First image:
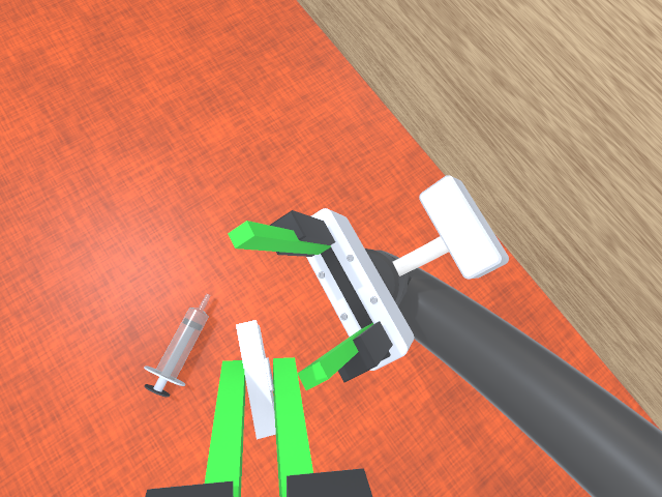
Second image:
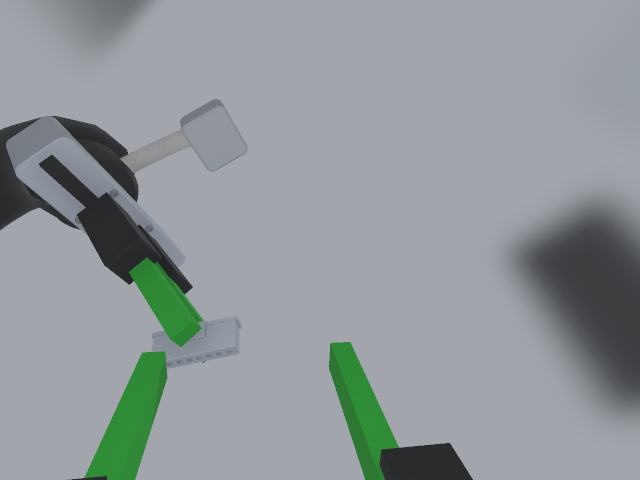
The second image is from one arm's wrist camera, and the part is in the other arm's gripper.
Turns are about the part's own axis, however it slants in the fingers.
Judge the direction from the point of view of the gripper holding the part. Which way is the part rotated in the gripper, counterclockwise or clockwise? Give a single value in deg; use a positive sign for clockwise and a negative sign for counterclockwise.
-11
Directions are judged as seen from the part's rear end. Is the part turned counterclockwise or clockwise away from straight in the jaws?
Counterclockwise
